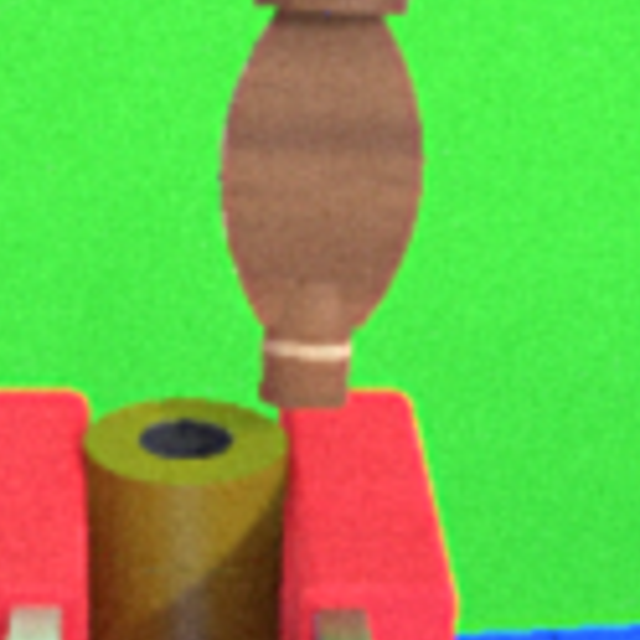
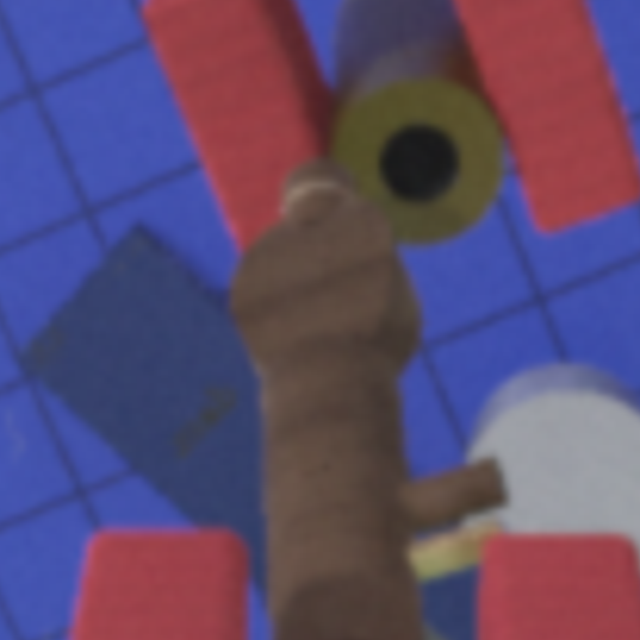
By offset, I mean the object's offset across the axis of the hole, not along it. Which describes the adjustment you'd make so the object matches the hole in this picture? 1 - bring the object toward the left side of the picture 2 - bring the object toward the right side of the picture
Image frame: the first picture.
1
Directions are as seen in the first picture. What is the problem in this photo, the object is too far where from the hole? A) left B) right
B
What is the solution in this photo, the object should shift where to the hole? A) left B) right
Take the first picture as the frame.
A
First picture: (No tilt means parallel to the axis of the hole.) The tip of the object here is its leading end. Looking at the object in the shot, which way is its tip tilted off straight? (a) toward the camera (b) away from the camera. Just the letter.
a
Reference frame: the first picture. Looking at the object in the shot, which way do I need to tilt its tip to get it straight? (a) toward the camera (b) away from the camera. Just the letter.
b
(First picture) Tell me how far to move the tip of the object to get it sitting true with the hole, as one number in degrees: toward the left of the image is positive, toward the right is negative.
-2°
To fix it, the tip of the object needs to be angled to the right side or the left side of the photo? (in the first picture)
It needs to be angled to the right side.
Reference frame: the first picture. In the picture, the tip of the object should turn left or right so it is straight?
right
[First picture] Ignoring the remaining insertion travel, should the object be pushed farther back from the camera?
Yes.
